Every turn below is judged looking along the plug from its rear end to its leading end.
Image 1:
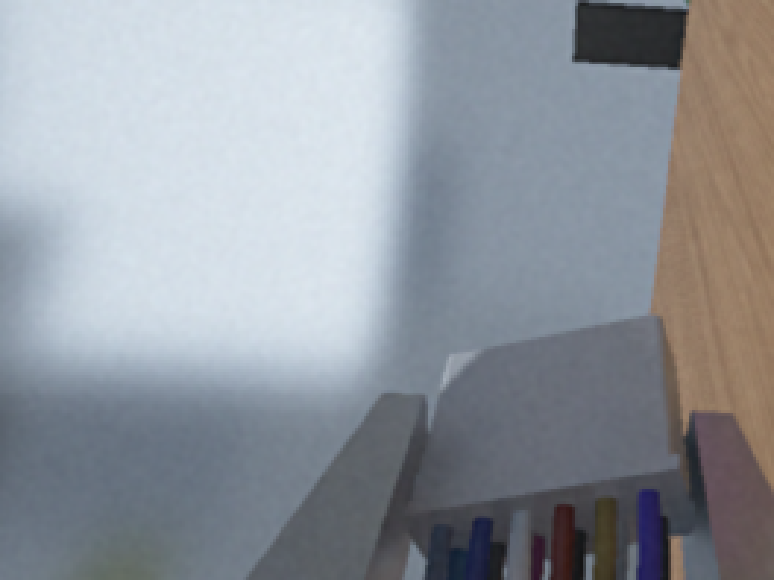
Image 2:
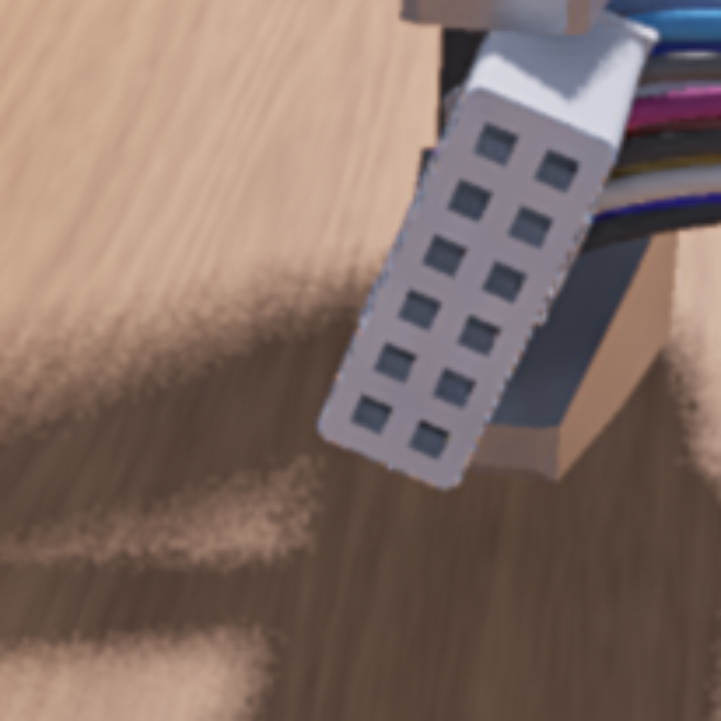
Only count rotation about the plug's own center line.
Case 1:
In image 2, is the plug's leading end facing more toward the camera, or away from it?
toward

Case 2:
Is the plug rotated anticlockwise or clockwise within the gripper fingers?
anticlockwise
